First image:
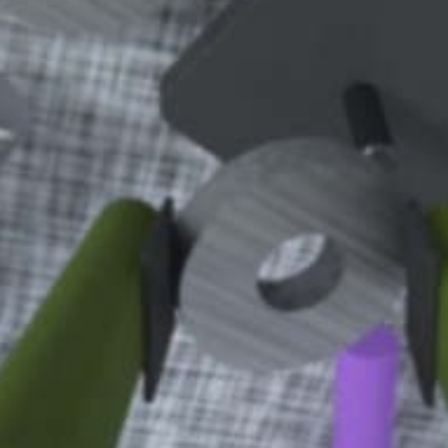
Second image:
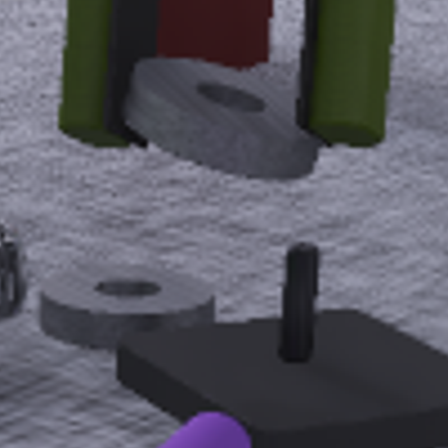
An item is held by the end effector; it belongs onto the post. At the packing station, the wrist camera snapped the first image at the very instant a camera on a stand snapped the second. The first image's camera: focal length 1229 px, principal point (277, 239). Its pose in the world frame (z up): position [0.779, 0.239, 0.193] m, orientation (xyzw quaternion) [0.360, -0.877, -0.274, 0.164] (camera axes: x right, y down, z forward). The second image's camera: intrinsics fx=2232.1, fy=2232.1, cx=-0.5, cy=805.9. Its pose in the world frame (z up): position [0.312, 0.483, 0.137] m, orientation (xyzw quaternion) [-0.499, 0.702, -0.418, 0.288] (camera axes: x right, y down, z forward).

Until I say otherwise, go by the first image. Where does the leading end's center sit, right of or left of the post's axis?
left
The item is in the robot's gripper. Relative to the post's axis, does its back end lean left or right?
right
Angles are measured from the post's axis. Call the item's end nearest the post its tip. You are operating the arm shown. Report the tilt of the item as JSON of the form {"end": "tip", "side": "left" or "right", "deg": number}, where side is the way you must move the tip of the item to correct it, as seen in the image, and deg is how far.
{"end": "tip", "side": "right", "deg": 15}
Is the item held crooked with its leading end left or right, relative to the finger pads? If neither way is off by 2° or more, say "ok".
left
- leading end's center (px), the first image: (282, 243)
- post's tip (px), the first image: (378, 163)
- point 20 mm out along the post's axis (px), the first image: (400, 237)
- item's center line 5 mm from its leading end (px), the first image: (294, 262)
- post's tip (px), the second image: (303, 246)
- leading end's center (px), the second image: (218, 139)
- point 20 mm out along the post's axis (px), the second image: (312, 135)
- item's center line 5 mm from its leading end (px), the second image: (226, 112)
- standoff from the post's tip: 17.9 mm
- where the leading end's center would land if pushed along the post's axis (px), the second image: (212, 237)
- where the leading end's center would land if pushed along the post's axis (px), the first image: (272, 175)
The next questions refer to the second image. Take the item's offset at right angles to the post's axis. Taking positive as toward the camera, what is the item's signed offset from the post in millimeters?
-3.7 mm
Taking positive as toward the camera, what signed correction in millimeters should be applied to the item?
+3.7 mm
